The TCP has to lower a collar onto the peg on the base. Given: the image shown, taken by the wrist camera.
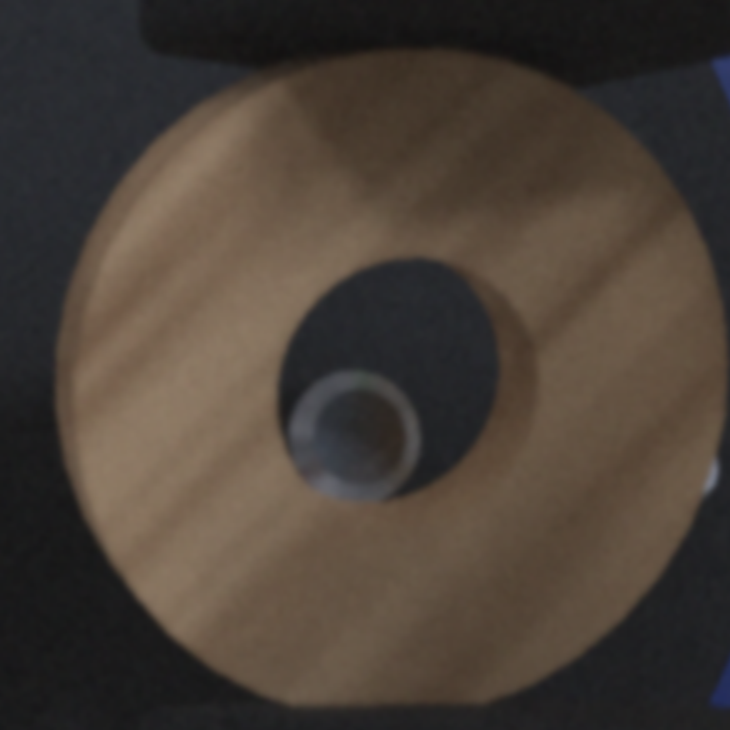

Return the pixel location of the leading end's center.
(375, 374)
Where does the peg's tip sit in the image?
(359, 437)
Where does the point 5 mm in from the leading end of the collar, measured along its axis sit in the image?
(403, 390)
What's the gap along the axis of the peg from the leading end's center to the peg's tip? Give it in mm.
10 mm
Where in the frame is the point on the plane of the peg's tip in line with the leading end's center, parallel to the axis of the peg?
(323, 389)
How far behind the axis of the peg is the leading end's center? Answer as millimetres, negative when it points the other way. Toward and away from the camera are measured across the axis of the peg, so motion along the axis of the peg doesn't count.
-1
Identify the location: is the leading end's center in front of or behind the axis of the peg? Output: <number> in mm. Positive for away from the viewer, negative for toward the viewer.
-1
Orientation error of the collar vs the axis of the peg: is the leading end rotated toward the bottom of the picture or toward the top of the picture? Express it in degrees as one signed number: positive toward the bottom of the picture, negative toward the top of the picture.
-13
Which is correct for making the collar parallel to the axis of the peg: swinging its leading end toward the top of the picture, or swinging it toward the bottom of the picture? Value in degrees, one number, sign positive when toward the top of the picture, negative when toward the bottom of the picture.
-13
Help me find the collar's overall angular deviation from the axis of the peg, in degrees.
13
